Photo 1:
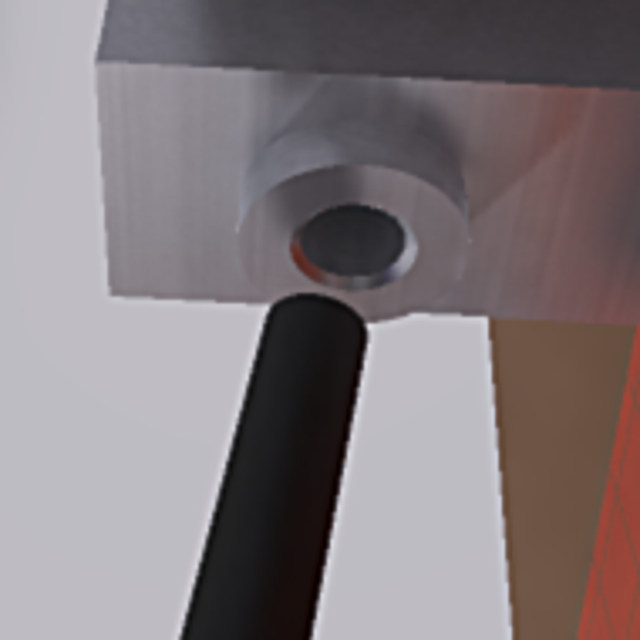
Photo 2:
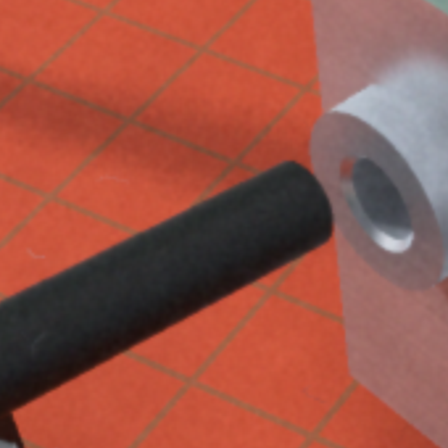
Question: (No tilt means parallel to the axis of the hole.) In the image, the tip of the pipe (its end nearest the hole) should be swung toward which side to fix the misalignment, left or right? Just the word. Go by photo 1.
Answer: left

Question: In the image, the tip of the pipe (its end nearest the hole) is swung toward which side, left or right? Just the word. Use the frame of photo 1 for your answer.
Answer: right

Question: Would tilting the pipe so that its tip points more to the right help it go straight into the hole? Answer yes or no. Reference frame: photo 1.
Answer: no

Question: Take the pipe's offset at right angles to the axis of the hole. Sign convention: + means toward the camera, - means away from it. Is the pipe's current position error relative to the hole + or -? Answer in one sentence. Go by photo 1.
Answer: The error is -.

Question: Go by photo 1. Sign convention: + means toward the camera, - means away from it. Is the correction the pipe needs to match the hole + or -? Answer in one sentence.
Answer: The correction is +.

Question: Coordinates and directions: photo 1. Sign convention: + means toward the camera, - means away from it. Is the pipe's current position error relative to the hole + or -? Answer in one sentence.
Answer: The error is -.

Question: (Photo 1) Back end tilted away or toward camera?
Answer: toward

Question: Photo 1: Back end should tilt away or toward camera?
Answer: away

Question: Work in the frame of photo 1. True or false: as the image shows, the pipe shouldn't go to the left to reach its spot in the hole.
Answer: True

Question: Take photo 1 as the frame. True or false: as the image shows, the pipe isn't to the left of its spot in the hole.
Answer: False
